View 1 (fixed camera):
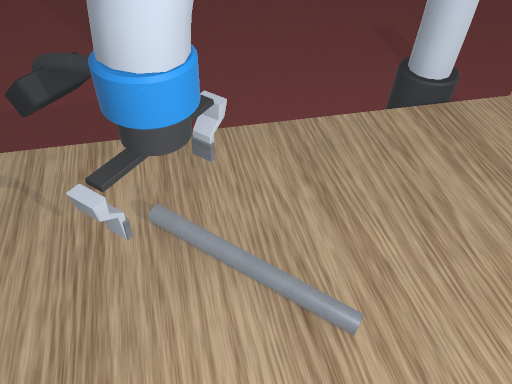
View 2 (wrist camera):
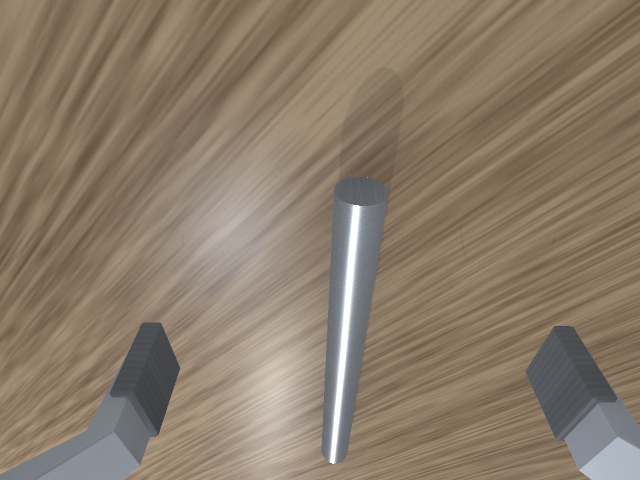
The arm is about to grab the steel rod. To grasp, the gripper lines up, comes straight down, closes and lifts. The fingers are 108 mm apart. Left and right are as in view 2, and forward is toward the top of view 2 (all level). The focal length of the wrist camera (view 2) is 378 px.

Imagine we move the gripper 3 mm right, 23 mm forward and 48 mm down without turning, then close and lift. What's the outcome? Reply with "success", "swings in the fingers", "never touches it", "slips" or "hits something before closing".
swings in the fingers

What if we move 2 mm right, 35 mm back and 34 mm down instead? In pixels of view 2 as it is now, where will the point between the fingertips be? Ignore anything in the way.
[350, 327]

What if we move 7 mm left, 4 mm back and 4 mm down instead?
[330, 343]

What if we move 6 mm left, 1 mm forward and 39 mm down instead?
[332, 256]

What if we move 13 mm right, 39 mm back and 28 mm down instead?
[376, 345]
